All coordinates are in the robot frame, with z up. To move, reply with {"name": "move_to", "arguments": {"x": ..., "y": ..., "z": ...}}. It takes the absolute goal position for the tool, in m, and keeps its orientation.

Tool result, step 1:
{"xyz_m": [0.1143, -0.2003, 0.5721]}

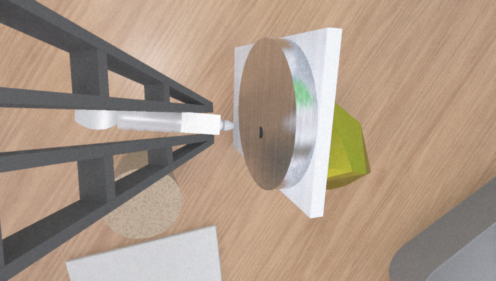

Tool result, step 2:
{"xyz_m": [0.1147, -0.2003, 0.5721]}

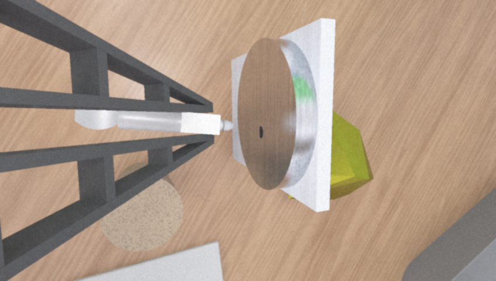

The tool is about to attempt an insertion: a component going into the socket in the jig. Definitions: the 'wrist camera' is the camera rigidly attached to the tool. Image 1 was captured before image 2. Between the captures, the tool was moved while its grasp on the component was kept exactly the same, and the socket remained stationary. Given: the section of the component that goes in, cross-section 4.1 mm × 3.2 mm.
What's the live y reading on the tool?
-0.2003 m
